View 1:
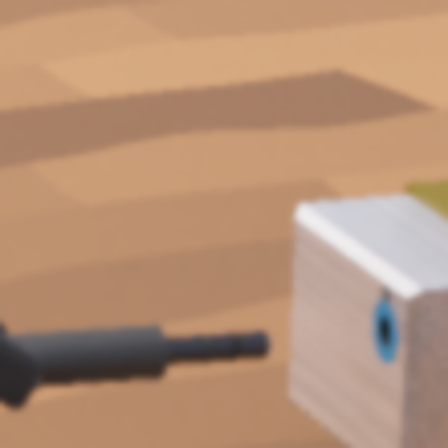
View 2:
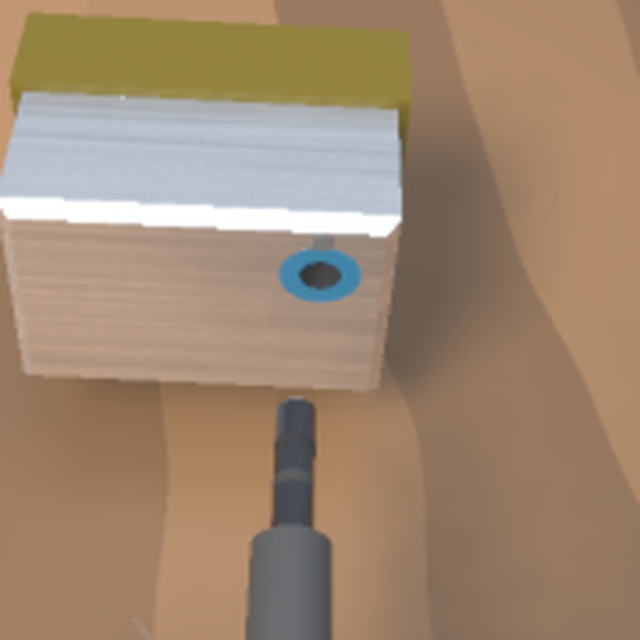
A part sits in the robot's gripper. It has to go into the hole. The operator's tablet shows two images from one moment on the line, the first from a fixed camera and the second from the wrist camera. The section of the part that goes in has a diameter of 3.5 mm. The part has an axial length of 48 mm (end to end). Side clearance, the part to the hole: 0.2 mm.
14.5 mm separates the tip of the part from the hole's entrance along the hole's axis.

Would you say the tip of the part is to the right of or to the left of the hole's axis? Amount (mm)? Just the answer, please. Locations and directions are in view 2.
left, 1.8 mm
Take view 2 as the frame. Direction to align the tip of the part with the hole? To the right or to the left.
right
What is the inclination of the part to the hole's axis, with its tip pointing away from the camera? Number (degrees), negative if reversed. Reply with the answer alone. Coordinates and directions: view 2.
+1.5
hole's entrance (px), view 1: (385, 331)
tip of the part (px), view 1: (268, 344)
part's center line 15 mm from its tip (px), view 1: (150, 352)
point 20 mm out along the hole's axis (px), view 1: (230, 346)
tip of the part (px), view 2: (296, 406)
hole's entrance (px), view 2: (320, 275)
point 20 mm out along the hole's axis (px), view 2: (316, 455)
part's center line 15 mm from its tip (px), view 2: (291, 558)
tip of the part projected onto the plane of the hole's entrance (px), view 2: (300, 280)
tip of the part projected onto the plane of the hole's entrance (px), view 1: (379, 334)
